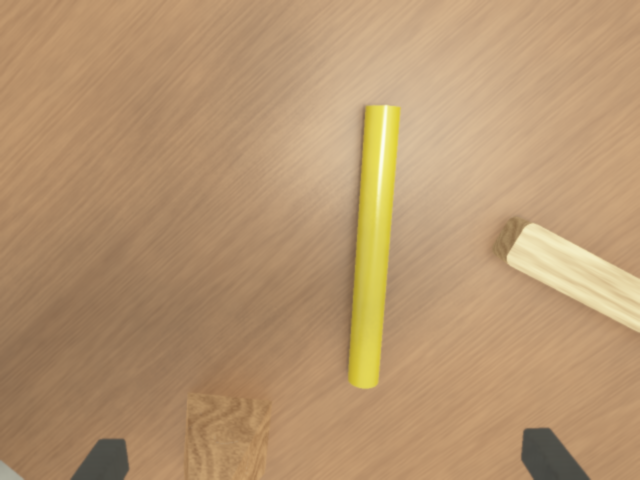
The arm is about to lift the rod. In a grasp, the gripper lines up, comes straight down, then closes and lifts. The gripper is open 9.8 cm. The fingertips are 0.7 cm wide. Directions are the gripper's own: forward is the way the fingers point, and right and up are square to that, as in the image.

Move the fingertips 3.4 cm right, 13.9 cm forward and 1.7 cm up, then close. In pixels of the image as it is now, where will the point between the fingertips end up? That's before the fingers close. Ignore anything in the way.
(383, 245)

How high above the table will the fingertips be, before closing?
0.8 cm

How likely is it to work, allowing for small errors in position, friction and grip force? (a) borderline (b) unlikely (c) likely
c
